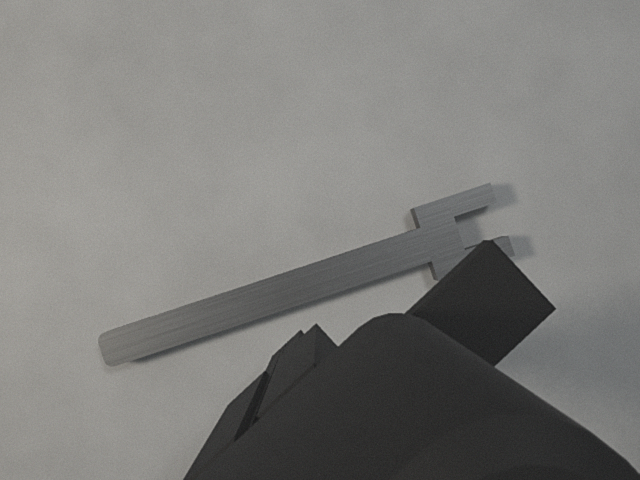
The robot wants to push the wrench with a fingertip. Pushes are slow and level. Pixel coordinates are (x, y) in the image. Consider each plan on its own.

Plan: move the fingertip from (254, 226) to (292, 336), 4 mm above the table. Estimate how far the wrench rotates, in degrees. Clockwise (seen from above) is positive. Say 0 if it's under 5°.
-26

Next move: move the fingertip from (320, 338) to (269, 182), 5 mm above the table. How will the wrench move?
It slides, and turns clockwise by about 40° (seen from above).

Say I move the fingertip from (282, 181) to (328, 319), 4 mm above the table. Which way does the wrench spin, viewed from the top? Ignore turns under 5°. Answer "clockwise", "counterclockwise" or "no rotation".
counterclockwise

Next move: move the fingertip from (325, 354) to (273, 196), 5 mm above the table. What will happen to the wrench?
It slides, and turns clockwise by about 35° (seen from above).

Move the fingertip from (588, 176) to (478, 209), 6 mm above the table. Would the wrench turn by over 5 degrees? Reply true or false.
false

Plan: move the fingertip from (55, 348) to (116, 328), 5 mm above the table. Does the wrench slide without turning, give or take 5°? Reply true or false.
true

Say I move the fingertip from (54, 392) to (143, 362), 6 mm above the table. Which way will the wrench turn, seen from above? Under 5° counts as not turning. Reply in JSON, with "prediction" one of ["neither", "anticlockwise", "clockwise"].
{"prediction": "neither"}

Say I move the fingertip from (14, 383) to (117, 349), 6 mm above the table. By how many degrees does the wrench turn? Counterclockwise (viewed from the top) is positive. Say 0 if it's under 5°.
0

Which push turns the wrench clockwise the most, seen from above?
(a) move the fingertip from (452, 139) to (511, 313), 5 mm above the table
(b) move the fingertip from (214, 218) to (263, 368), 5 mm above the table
(a)
